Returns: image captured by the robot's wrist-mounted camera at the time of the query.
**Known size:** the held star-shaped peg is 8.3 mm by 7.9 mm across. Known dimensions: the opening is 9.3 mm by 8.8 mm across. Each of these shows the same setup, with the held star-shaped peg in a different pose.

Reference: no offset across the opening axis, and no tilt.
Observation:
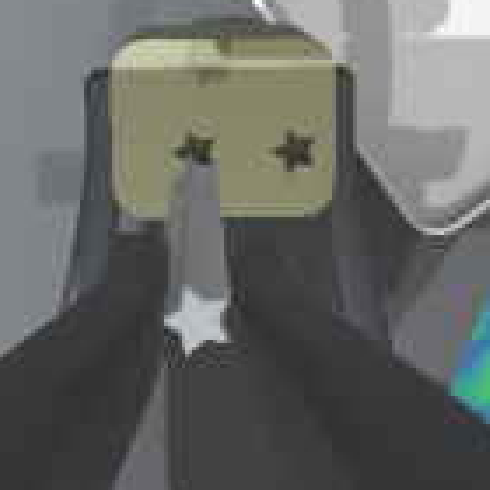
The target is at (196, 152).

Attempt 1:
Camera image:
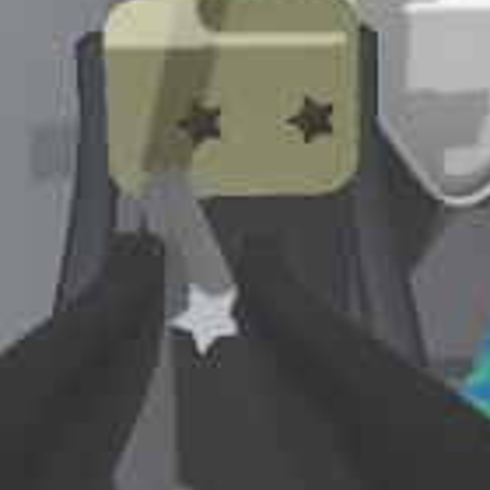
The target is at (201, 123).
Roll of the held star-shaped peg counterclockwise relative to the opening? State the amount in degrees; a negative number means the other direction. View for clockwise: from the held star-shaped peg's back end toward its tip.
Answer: 6
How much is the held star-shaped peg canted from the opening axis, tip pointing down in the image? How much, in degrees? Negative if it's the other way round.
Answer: 2
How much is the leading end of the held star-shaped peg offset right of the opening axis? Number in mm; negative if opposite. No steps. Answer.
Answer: -6.7
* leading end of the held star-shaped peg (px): (163, 181)

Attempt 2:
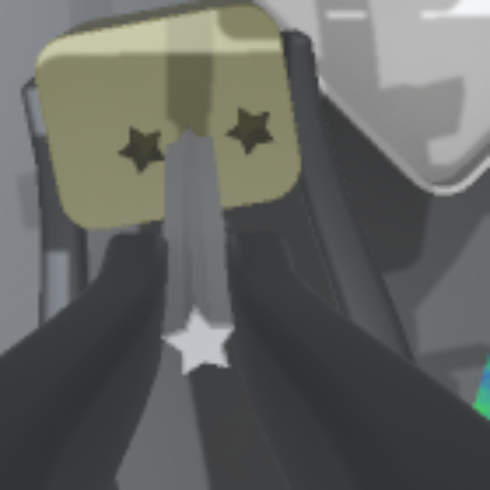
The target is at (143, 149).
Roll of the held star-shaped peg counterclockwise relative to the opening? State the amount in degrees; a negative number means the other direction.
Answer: -18
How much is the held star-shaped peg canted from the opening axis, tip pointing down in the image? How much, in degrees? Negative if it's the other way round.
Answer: -6
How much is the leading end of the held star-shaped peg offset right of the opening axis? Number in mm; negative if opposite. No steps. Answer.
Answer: 8.5
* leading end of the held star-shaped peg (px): (190, 148)
